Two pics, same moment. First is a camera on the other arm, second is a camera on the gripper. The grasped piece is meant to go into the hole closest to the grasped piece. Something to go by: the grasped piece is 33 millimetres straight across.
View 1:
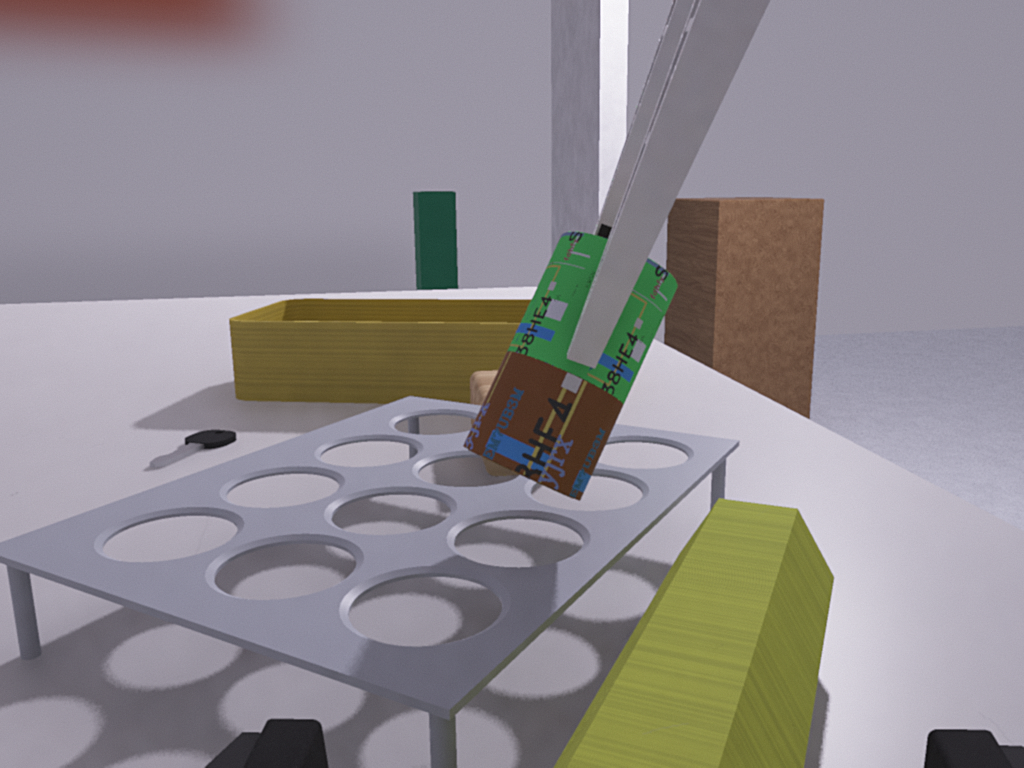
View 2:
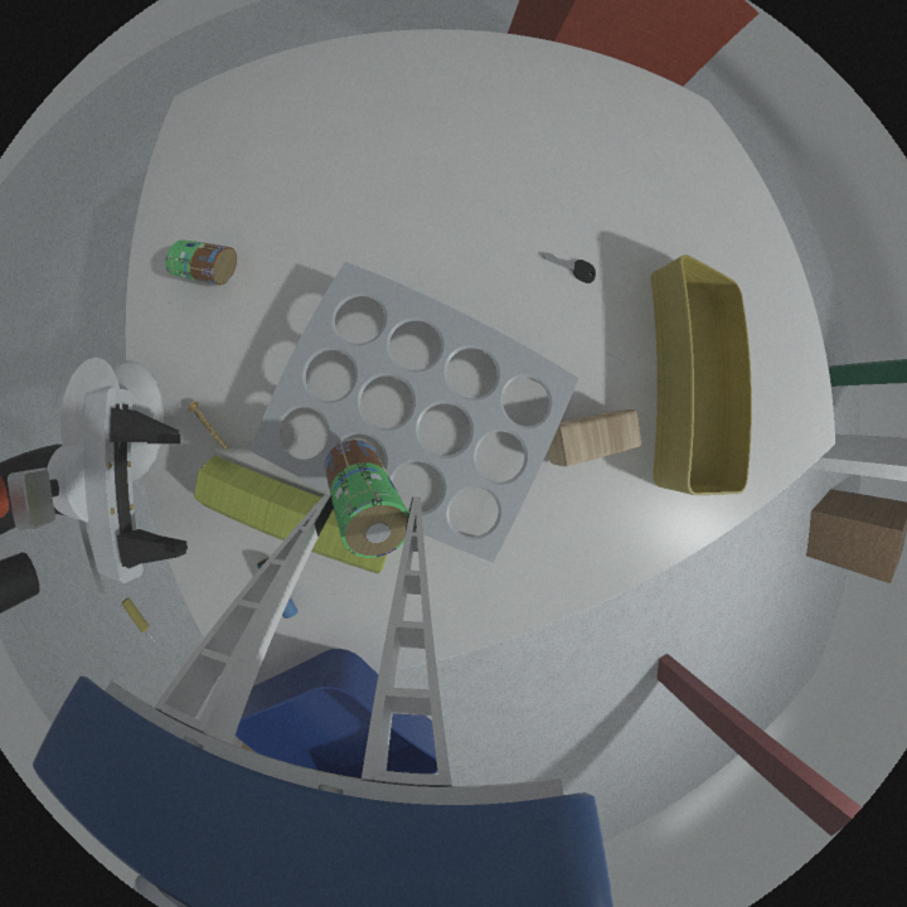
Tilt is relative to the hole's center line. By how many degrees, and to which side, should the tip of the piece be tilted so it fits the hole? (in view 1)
25.5° to the right

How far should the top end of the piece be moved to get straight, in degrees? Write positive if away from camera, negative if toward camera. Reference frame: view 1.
-18.1°

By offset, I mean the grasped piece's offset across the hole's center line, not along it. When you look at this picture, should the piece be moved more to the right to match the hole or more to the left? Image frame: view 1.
left

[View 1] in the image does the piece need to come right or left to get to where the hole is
left

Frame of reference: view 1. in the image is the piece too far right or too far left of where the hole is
too far right

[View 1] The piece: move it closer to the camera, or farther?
Farther

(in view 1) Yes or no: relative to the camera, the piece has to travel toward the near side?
No

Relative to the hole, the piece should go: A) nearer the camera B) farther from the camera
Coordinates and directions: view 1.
B
